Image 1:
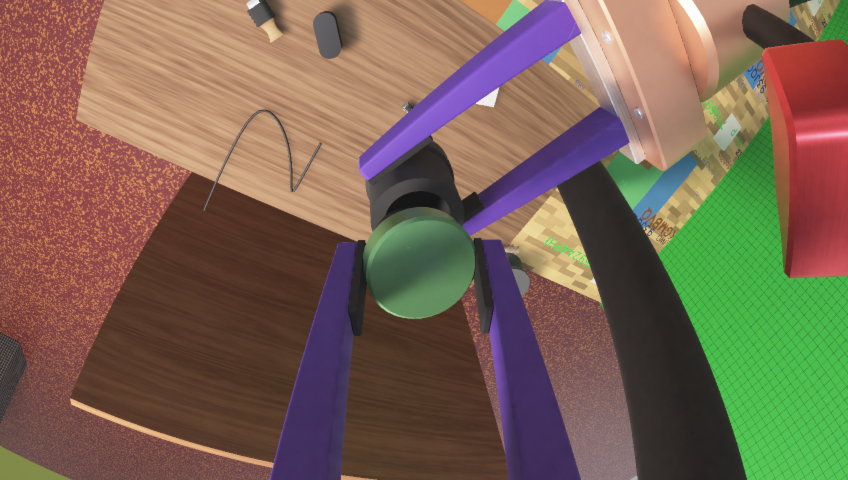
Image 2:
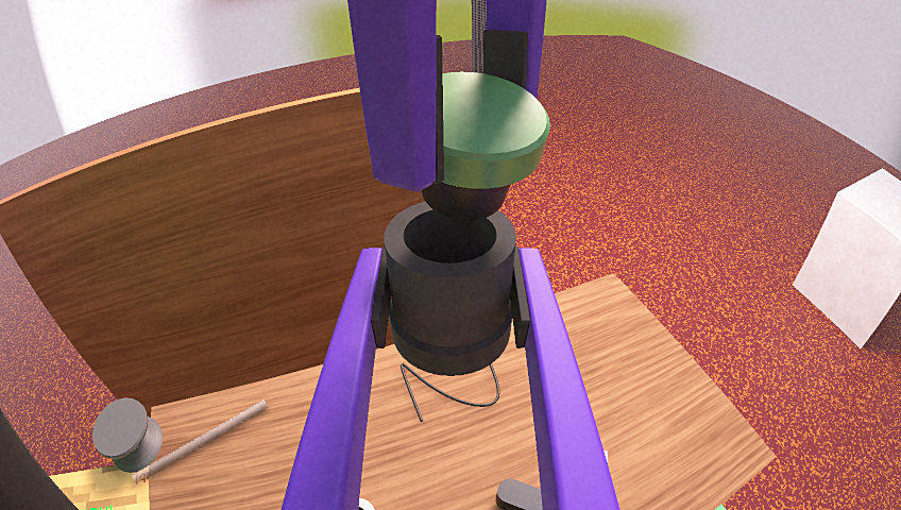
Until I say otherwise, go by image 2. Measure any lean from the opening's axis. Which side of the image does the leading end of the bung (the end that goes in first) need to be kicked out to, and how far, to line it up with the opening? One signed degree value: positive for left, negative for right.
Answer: -5°

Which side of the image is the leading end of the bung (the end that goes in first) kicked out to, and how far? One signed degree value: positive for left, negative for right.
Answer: 5°

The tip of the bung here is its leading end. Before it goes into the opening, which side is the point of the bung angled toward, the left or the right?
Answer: It's angled toward the left.

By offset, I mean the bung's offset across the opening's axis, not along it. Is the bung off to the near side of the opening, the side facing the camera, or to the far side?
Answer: far

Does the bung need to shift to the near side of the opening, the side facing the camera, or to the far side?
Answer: near

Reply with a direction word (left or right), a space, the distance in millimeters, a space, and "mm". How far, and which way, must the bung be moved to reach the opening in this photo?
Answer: left 3.5 mm

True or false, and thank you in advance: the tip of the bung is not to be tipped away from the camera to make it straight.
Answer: True

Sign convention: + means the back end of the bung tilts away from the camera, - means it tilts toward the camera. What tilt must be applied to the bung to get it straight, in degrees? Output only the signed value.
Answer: +14

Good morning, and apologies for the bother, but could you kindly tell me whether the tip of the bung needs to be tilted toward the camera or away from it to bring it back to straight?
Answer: Toward
